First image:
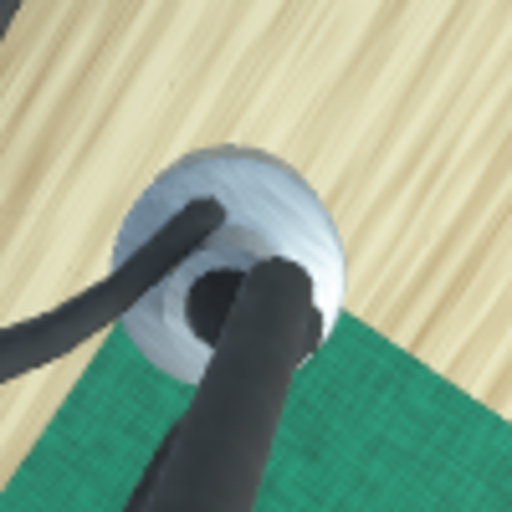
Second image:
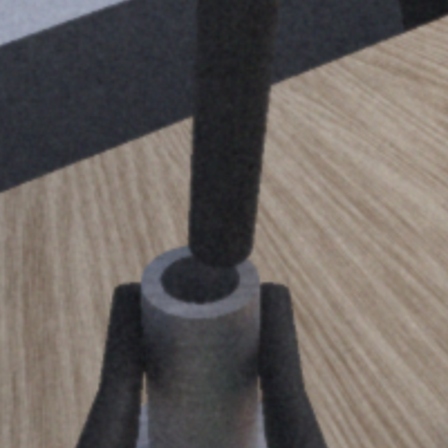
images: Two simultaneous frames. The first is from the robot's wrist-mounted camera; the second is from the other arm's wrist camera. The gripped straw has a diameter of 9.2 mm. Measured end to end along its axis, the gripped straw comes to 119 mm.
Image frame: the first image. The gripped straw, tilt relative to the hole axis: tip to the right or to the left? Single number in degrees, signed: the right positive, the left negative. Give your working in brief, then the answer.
Tip at (278, 291)
50 mm back along its center line: (215, 467)
If it were straight, that would be at (291, 362)
The difference has a component of 74.8 px to the left
At about 10.56 px/mm, that's 74.8 / 10.56 = 7.1 mm
Its rear end leans asin(7.1 / 50) = 8° that way, so its tip points to the right
Answer: +8

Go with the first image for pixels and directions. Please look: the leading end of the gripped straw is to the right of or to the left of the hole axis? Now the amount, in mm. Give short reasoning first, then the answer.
Tip at (278, 291), hole at (225, 308)
Gap along the axis ≈ 1.3 mm
Pushed straight in, it lands at (278, 290)
Its miss has a component of 53.2 px to the right
Scale that way ≈ 7.99 px/mm
Offset = 53.2 / 7.99 = 6.7 mm
Answer: Right, 6.7 mm

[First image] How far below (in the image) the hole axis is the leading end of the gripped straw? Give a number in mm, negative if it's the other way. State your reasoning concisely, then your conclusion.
Tip at (278, 291), hole at (225, 308)
Gap along the axis ≈ 1.3 mm
Pushed straight in, it lands at (278, 290)
Its miss has a component of 18.9 px toward the top of the picture
Scale that way ≈ 7.89 px/mm
Offset = 18.9 / 7.89 = 2.4 mm
Answer: -2.4

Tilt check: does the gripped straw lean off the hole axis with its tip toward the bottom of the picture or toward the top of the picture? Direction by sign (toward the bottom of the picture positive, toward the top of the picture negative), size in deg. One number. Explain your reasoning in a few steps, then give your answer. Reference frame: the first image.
Tip at (278, 291)
50 mm back along its center line: (215, 467)
If it were straight, that would be at (291, 362)
The difference has a component of 109.2 px toward the bottom of the picture
At about 10.33 px/mm, that's 109.2 / 10.33 = 10.6 mm
Its rear end leans asin(10.6 / 50) = 12° that way, so its tip points toward the top of the picture
Answer: -12
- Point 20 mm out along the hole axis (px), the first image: (223, 333)
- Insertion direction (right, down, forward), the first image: [0.08, -0.11, 0.99]
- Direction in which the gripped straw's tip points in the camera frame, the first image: [0.22, -0.32, 0.92]
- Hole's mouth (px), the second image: (200, 278)
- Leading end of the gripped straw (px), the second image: (220, 241)
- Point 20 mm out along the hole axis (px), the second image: (197, 139)
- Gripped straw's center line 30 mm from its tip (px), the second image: (234, 62)
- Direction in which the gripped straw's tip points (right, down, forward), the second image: [-0.04, 0.85, 0.53]
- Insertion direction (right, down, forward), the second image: [0.02, 0.95, 0.30]
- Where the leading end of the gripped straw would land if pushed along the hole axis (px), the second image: (220, 249)

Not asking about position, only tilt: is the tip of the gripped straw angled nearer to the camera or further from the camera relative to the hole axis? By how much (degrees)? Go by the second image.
Further, 14°

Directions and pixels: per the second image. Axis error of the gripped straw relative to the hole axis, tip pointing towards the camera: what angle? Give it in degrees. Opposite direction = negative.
-14
